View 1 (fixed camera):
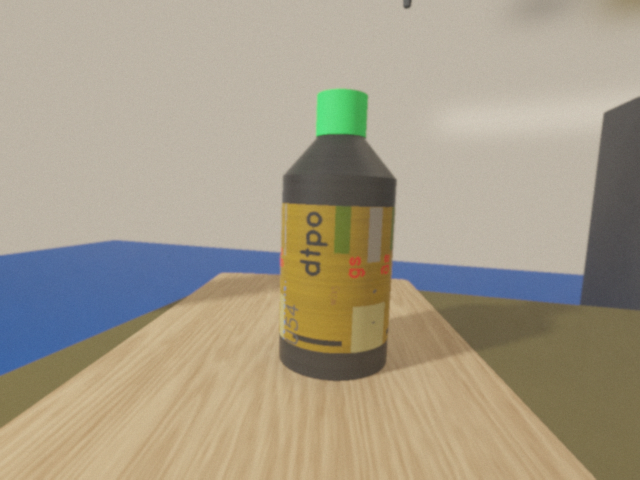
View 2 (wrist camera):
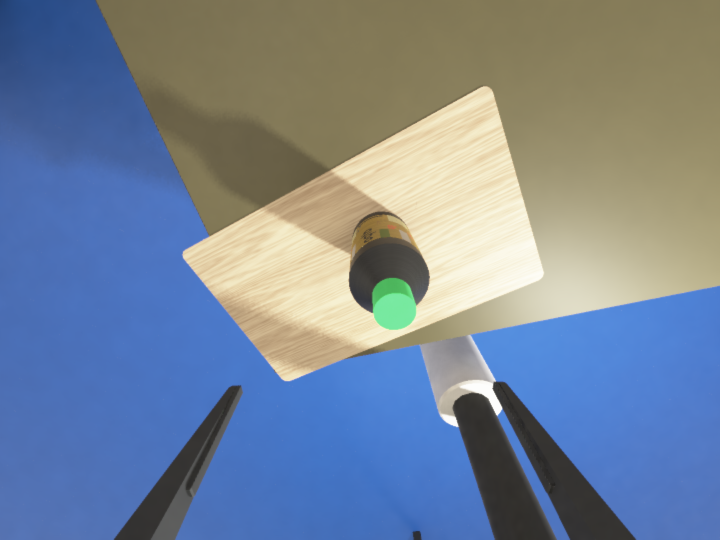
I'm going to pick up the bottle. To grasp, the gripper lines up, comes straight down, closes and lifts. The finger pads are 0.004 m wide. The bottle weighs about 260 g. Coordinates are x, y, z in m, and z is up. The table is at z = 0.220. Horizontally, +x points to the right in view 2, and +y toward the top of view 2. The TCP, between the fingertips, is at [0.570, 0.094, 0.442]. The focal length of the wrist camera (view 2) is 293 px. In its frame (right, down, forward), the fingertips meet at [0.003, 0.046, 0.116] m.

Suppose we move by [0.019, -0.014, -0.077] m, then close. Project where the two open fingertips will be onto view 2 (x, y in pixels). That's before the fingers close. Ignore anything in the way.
[318, 313] and [469, 310]

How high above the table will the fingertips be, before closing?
0.145 m

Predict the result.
It's held firmly, and lifts cleanly.

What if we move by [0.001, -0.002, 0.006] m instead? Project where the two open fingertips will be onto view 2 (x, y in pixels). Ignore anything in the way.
[238, 404] and [500, 400]

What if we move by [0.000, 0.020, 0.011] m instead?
[220, 369] and [516, 364]

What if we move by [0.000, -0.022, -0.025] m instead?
[267, 381] and [464, 378]

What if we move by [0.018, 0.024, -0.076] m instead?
[313, 260] and [479, 256]

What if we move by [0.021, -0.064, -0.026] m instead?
[315, 435] and [489, 433]

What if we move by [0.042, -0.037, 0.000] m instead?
[348, 449] and [570, 446]

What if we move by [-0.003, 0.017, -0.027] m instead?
[251, 314] and [467, 310]

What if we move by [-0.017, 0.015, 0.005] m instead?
[185, 366] and [459, 362]
